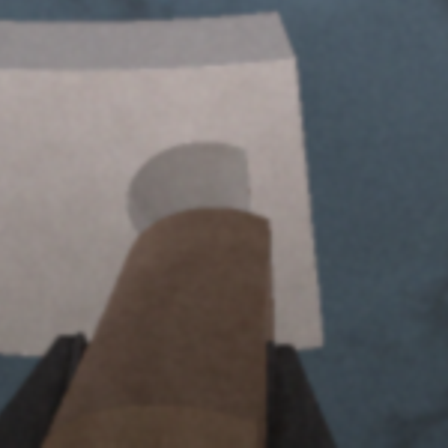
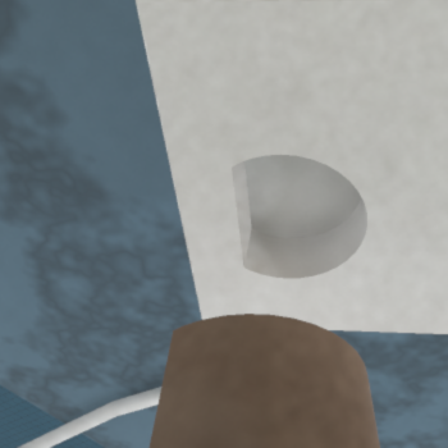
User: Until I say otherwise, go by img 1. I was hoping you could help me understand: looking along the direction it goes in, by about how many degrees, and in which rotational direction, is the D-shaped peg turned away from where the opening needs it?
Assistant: 3° clockwise
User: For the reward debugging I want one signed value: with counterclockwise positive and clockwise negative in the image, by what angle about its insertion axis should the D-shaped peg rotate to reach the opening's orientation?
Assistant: 3°
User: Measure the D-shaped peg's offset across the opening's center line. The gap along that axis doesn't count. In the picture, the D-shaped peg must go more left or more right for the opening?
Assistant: More left
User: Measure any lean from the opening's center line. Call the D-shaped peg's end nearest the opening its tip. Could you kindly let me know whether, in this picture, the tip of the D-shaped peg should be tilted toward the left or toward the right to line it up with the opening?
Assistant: The tip should be tilted toward the left.
